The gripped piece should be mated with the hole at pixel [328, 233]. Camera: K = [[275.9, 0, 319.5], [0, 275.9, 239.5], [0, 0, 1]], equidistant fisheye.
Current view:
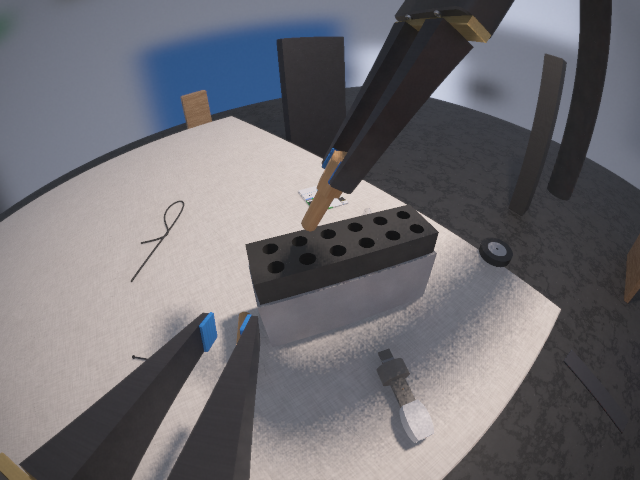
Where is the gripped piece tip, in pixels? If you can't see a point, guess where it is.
(308, 225)

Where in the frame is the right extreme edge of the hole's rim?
(336, 233)

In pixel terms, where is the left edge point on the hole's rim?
(320, 234)

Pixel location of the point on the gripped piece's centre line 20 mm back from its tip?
(317, 209)

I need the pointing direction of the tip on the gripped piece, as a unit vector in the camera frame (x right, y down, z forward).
[-0.34, 0.52, 0.78]

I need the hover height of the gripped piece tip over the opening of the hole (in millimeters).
17.5 mm

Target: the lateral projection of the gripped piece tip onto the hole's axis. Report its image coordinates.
(327, 216)

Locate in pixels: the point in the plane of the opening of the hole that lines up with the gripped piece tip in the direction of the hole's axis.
(310, 242)

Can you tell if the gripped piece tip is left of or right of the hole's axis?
Left

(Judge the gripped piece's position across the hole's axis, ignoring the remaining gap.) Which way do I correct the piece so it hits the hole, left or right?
right

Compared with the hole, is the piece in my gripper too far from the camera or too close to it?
It's too close to the camera.

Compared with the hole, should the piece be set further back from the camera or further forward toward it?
Further back

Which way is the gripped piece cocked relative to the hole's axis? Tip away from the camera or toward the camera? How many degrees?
Away, 18 deg

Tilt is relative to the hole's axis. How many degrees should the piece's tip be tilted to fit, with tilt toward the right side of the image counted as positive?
22°

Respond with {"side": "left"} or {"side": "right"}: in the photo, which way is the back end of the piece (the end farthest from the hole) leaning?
{"side": "right"}
